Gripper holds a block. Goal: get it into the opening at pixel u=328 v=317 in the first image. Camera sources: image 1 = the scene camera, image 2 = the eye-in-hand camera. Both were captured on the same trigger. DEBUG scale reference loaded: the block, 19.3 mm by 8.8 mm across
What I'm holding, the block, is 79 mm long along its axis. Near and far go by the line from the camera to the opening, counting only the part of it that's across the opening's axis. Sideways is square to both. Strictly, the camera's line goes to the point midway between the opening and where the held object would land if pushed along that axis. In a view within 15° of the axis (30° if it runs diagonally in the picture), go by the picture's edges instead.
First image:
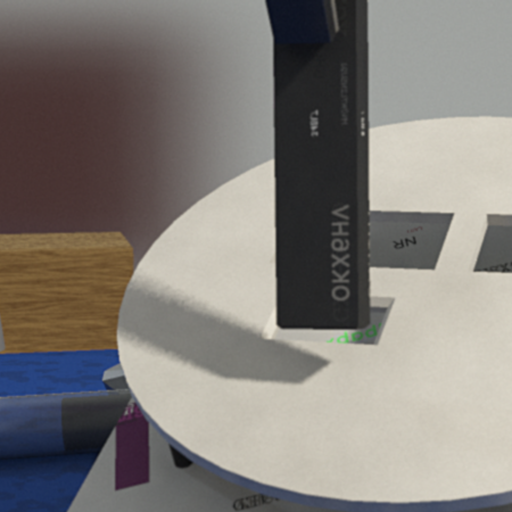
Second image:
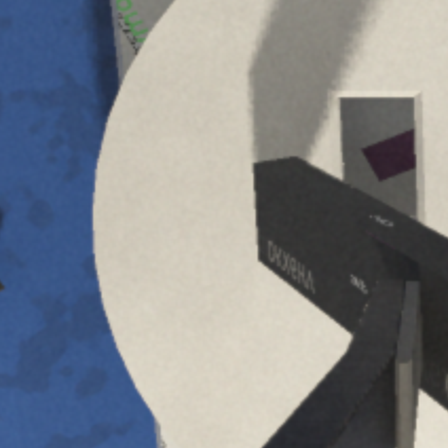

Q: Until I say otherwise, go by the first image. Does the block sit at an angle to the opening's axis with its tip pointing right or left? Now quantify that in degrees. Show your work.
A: Tip at (323, 328)
50 mm back along its center line: (321, 103)
If it were straight, that would be at (288, 133)
The difference has a component of 39.4 px right
At about 4.72 px/mm, that's 39.4 / 4.72 = 8.3 mm
Its back end leans asin(8.3 / 50) = 10° that way, so its tip points left
Answer: 10 degrees left
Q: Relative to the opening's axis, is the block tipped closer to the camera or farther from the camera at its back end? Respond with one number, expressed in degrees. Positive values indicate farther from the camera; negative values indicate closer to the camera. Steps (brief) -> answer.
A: If it were straight, the block would be seen about 53° from end-on
It's seen about 87° from end-on
Its back end leans 87 - 53 = 34° farther from the camera, so its tip points closer to the camera
Answer: +34
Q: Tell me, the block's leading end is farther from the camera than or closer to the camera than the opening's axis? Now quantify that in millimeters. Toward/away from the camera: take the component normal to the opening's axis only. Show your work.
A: The first image: tip at (323, 328), opening at (328, 317)
The second image: tip at (275, 206), opening at (377, 161)
Let g be the gap along the axis, d the offset away from the first image's camera, and s the offset to the right in the first image
s ≈ -1.6 mm
In the first image it looks -2.2 mm out along the axis: 0.81 g + 0.59 d = -2.2
In the second image it looks 15.5 mm out along the axis: 0.34 g - 0.67 d + 0.66 s = 15.5
Solving: g = 11.2 mm, d = -19.0 mm
Answer: 19.0 mm closer
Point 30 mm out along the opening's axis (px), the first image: (309, 212)
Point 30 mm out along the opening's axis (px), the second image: (354, 215)
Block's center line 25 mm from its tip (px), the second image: (330, 243)
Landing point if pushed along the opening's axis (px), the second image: (287, 187)
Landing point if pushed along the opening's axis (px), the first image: (330, 367)
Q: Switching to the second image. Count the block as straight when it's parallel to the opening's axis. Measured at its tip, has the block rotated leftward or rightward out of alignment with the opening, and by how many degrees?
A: Leftward, 28°
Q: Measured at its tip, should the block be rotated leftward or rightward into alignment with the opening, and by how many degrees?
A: Rightward, 28°
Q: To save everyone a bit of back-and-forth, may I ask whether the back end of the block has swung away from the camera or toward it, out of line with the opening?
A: Toward
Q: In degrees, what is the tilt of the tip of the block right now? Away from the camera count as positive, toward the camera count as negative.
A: +21°
